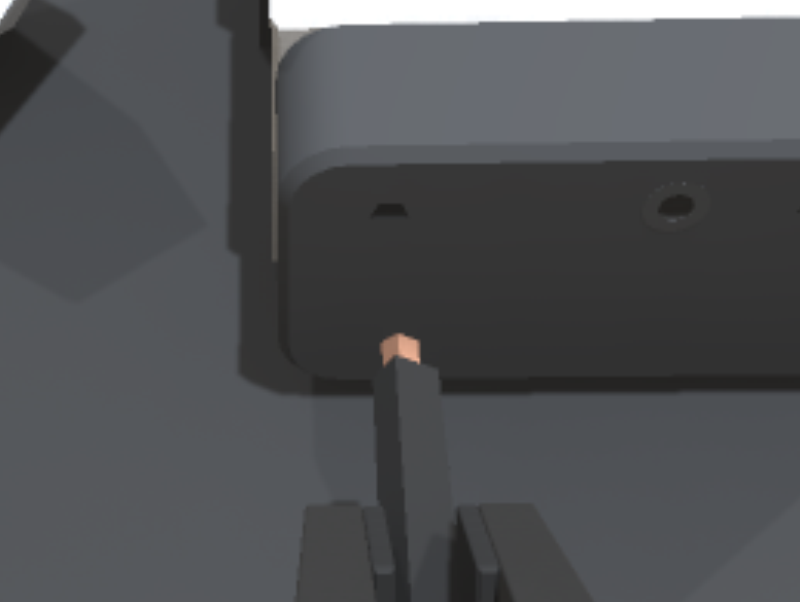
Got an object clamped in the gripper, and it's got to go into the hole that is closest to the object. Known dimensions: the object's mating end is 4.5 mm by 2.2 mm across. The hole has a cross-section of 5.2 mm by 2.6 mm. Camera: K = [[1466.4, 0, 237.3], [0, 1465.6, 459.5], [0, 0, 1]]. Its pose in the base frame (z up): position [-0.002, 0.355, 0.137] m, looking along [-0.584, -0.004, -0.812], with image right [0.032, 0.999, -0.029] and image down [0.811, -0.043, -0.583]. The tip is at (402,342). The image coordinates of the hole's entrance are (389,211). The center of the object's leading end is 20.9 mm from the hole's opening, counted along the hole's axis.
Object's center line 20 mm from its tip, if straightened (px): (413,482)
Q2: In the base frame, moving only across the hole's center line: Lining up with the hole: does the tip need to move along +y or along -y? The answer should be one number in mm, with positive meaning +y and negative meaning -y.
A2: -0.5
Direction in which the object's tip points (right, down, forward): [0.01, -0.81, 0.58]
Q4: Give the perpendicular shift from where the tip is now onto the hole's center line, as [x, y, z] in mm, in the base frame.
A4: [0.0, -0.5, 0.6]
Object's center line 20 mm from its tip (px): (413,482)
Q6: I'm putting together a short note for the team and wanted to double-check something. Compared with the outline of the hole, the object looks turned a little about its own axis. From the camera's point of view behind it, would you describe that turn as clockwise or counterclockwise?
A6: Clockwise
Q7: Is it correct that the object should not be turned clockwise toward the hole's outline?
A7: Yes
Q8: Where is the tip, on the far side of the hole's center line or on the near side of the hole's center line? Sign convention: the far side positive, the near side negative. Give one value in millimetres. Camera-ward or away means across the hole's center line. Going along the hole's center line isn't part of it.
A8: 0.7
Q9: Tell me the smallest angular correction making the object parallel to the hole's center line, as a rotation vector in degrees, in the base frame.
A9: [0, 0, 0]
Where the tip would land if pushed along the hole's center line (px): (393,214)
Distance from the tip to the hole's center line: 0.8 mm
